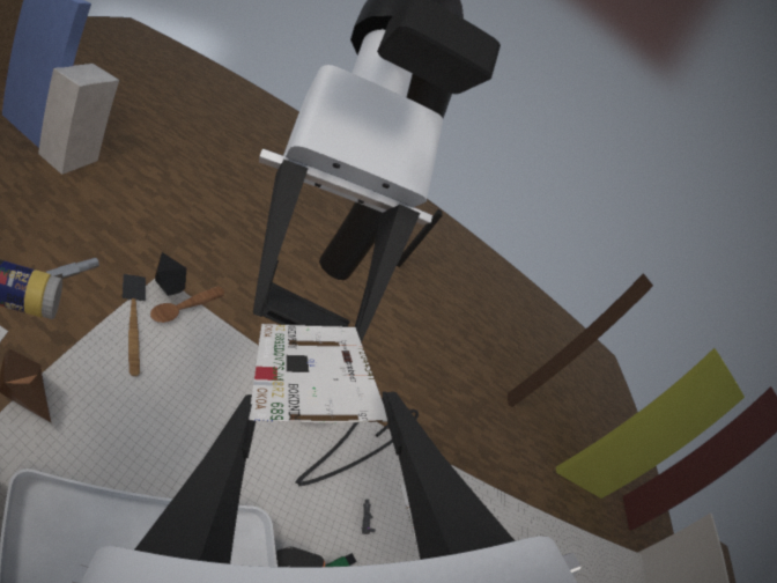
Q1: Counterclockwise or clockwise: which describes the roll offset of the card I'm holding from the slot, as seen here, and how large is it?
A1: Counterclockwise, 25°.
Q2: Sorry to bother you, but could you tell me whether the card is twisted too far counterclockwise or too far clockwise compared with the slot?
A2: Counterclockwise
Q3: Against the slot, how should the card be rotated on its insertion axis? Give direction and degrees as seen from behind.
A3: Clockwise 25°
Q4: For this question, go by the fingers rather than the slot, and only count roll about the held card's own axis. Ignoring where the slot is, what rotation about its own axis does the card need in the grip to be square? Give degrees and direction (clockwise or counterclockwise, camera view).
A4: 5° counterclockwise
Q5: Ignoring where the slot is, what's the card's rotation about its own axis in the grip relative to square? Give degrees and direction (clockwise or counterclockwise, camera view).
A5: 5° clockwise
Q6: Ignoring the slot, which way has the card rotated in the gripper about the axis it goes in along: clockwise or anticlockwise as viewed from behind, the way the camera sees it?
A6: clockwise
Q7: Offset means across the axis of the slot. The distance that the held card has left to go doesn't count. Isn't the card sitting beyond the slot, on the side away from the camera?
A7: No
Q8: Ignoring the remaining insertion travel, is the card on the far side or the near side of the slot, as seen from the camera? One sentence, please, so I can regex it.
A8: It is on the near side.
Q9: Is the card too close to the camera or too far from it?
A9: Too close
